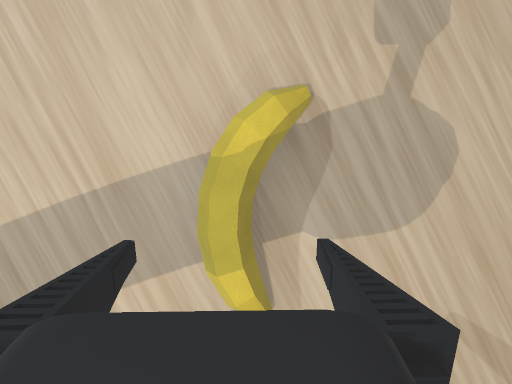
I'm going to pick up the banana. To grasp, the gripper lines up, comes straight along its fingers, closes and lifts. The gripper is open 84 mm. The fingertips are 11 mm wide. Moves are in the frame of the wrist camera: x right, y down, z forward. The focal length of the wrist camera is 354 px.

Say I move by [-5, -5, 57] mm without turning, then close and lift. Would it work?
Yes.
